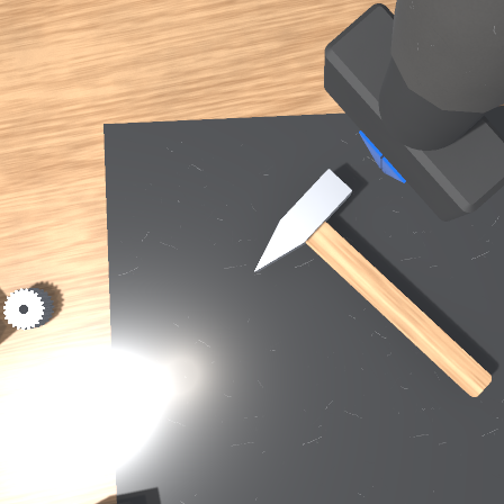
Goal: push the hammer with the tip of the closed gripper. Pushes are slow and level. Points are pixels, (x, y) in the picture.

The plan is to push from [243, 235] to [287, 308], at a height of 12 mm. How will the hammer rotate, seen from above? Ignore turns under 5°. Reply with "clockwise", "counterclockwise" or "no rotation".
counterclockwise
